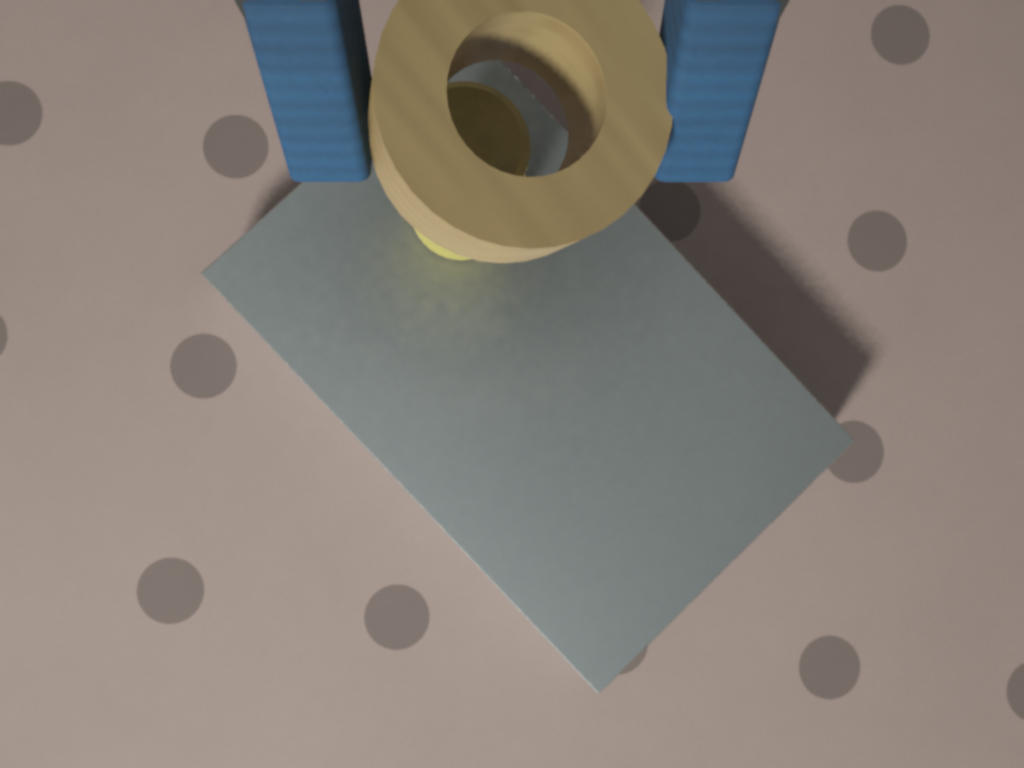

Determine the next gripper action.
Swing the held collar's top 8° left and 3° away from the camera, pivoting on its leading end. Shift the held collar 4.3 mm left and 1.4 mm toward the camera. Then guide it straight on.
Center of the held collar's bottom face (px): (500, 131)
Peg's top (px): (464, 143)
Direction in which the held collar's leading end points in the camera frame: [-0.19, -0.04, 0.98]
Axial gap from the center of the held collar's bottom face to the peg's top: 2.5 mm
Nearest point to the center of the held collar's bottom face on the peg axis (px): (465, 137)
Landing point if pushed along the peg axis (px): (499, 137)
